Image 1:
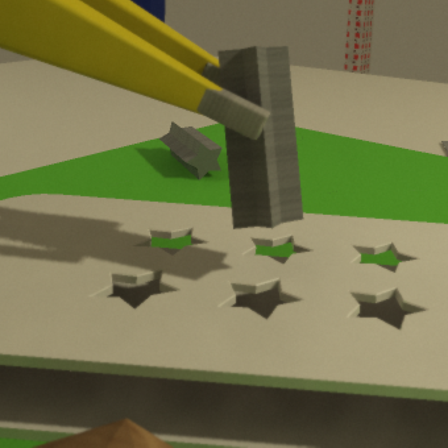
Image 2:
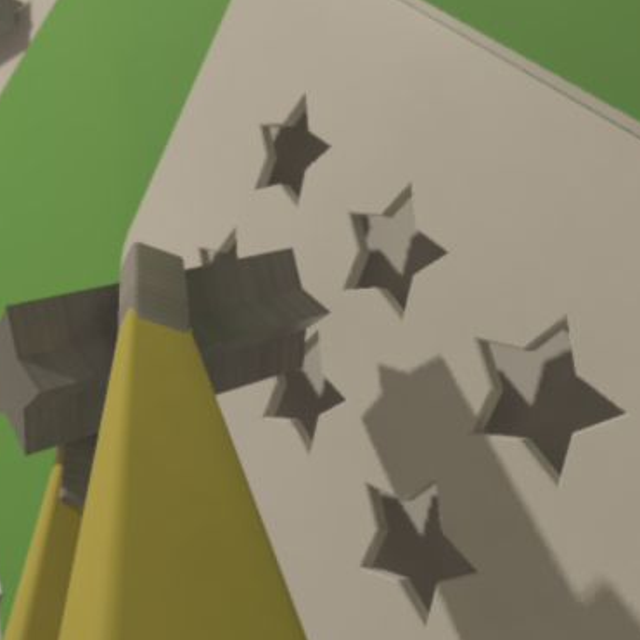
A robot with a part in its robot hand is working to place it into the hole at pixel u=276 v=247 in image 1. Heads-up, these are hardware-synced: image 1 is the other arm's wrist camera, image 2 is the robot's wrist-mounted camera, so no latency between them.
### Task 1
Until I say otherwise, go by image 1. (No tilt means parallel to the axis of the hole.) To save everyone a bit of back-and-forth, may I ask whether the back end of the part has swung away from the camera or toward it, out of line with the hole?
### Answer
Away
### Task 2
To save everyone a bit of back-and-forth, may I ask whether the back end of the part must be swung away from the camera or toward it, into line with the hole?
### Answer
Toward
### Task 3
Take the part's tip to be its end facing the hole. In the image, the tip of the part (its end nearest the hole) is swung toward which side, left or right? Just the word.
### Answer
right
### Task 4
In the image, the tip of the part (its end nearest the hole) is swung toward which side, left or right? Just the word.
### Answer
right
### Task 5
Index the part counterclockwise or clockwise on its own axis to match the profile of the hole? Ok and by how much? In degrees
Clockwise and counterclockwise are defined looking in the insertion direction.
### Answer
2° counterclockwise
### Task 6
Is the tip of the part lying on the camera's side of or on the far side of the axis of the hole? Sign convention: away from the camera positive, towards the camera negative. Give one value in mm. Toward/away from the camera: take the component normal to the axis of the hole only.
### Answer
-21.9
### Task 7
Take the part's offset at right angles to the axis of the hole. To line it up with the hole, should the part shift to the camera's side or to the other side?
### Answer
the other side
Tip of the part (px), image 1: (267, 222)
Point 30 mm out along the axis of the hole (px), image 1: (280, 165)
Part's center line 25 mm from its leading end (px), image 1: (260, 143)
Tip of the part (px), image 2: (284, 306)
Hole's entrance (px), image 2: (299, 389)
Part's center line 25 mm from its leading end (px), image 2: (173, 334)
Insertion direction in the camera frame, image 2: [0.86, 0.10, 0.50]
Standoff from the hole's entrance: 17.8 mm
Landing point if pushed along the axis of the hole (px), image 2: (353, 311)
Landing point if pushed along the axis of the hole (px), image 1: (264, 275)
